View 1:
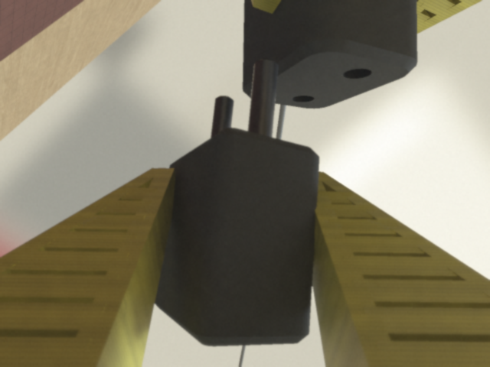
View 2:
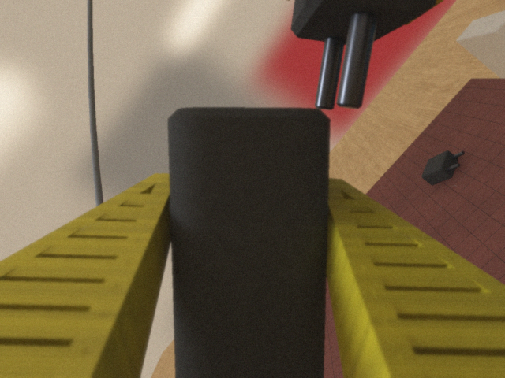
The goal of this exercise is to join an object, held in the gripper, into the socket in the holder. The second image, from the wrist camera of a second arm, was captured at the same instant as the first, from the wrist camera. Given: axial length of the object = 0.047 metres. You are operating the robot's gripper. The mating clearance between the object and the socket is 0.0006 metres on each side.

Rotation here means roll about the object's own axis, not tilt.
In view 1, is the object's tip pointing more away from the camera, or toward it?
away
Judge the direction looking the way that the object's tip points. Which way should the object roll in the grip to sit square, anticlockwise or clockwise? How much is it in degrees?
25.3° anticlockwise
